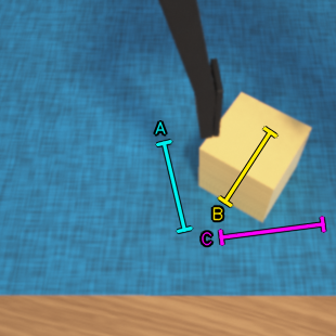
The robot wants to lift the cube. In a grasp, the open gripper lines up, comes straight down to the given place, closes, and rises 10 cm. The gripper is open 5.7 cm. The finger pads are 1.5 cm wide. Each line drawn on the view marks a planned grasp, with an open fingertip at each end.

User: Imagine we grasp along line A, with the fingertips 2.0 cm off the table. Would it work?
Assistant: No
